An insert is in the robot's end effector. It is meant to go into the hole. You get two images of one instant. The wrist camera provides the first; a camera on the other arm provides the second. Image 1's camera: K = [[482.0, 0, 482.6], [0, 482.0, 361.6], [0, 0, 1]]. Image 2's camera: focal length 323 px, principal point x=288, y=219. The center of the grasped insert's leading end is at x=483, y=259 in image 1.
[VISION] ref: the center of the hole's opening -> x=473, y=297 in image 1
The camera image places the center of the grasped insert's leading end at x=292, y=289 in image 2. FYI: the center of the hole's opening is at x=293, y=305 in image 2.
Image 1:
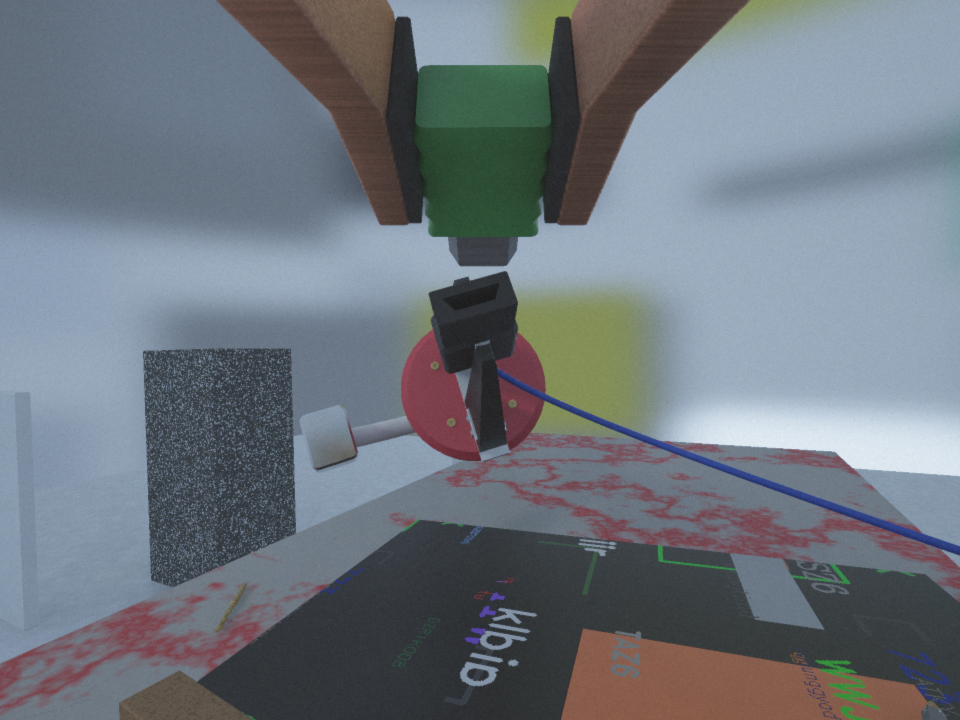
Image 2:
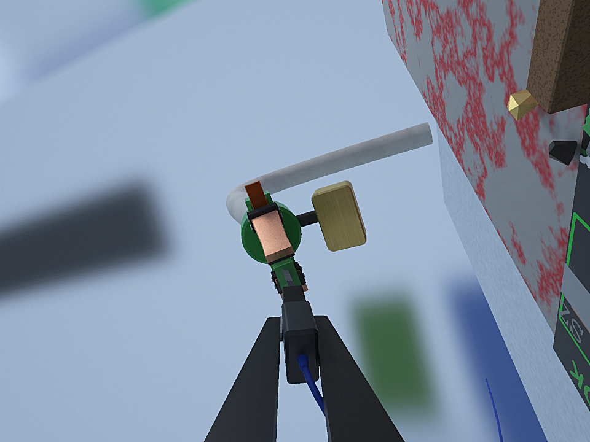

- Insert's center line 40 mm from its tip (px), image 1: x=483, y=121
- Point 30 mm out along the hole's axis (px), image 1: x=470, y=244
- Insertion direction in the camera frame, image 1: [0.00, 0.29, 0.96]
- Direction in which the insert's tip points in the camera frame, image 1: [0.00, 0.36, 0.93]
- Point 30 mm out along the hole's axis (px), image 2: x=289, y=282
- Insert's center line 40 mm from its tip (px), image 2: x=284, y=268
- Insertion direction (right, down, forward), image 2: [0.07, 0.24, -0.97]
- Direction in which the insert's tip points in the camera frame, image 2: [0.15, 0.21, -0.97]
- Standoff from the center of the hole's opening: 24.6 mm
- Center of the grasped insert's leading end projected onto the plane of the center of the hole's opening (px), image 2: x=296, y=308
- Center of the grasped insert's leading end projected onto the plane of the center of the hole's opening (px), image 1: x=483, y=301
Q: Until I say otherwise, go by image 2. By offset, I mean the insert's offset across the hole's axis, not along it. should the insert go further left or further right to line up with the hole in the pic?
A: further left
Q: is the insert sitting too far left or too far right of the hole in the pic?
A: too far right
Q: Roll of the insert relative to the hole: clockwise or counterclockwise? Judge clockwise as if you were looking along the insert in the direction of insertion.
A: Clockwise
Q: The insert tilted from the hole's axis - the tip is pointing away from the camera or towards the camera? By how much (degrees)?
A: Towards, 1°
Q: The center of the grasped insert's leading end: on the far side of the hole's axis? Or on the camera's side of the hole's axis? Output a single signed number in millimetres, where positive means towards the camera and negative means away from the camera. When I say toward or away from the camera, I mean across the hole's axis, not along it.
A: -2.7
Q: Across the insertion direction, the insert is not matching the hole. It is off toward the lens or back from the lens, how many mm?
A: Back from the lens, 2.7 mm.
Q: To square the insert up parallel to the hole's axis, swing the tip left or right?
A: Left
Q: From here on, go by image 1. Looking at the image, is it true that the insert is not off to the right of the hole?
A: No
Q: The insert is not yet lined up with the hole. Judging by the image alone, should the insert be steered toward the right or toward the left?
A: Toward the left
